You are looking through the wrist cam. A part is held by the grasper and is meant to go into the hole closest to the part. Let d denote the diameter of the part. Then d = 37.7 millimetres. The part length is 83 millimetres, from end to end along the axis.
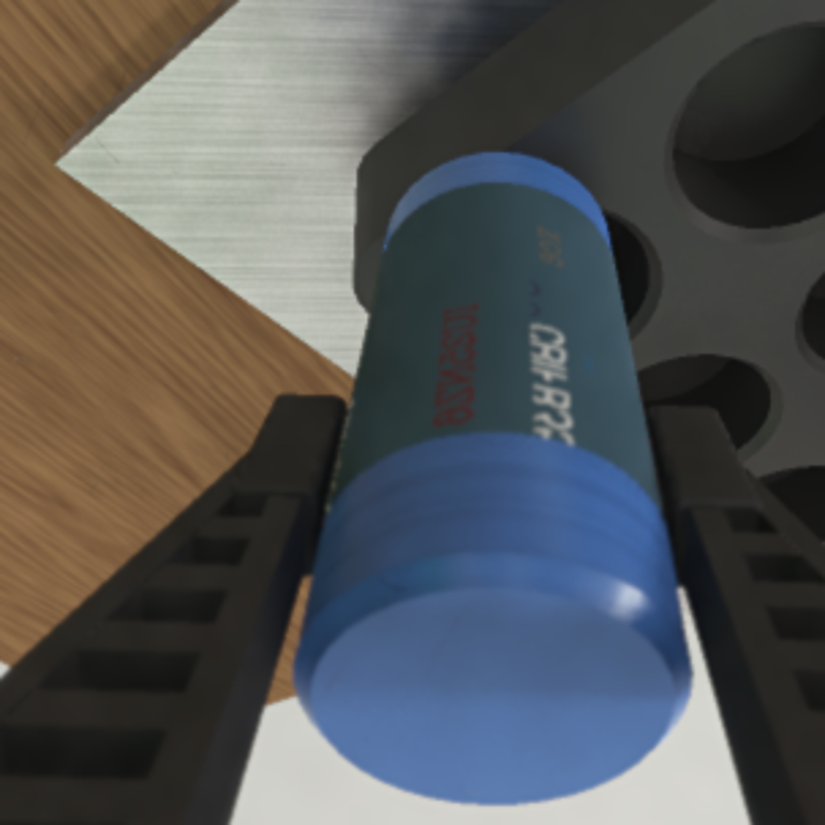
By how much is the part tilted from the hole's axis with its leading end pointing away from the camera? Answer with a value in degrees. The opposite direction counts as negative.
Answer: 9.3

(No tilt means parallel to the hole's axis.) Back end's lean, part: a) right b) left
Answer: b

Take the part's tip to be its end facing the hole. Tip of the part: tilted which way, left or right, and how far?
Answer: 4.5° to the right

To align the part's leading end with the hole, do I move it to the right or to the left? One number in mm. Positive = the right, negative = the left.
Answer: 7.0

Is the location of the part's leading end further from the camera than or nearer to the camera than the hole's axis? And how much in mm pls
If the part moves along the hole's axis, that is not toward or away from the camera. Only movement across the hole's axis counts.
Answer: nearer, 16.1 mm
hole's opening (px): [546, 296]
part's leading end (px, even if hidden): [497, 248]
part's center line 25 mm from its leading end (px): [496, 335]
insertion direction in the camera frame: [-0.09, -0.64, 0.76]
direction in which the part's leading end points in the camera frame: [0.01, -0.52, 0.85]
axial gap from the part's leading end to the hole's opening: 3.1 mm
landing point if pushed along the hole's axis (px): [496, 236]
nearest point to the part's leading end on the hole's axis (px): [549, 308]
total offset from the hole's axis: 17.6 mm
